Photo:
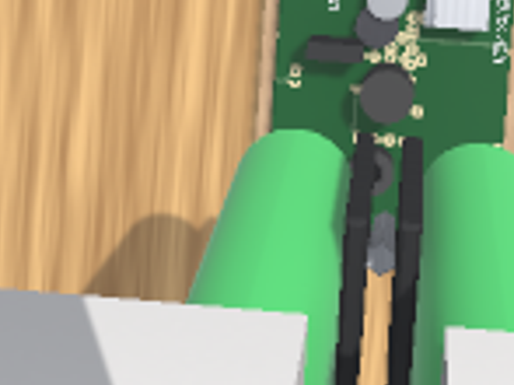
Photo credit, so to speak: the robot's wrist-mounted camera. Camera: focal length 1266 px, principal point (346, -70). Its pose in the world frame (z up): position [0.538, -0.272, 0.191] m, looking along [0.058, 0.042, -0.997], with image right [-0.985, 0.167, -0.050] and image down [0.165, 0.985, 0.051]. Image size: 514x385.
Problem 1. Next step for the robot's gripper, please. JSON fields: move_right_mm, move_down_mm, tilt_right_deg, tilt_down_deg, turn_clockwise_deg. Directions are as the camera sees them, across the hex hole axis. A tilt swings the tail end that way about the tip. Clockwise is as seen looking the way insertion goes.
{"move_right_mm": -2.5, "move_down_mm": -0.4, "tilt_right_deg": 0, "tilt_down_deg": 12, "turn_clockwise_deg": 0}
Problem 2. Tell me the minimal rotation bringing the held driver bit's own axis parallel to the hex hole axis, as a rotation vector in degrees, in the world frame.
[-11, 2, 0]
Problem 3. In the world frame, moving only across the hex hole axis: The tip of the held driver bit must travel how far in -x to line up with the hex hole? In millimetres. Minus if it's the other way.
-2.4
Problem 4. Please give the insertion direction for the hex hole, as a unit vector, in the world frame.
[0.00, 0.00, -1.00]
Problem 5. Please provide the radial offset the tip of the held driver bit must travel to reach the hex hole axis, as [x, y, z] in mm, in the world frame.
[2.4, -0.8, 0.0]
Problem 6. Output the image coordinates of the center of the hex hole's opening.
(371, 173)
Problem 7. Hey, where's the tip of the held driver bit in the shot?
(385, 223)
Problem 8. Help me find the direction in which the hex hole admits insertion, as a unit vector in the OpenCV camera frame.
[0.05, -0.05, 1.00]
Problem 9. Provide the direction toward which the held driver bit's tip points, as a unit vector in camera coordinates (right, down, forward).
[0.04, 0.15, 0.99]
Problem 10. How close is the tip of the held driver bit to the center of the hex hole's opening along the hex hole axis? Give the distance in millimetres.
Can't tell exactly from nearly end-on: roughly 9 to 28 mm. A look from the side would settle it.
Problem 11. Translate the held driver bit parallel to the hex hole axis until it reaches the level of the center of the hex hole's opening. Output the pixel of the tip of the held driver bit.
(388, 176)
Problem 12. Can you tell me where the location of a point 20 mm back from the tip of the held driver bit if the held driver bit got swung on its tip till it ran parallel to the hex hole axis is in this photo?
(381, 275)
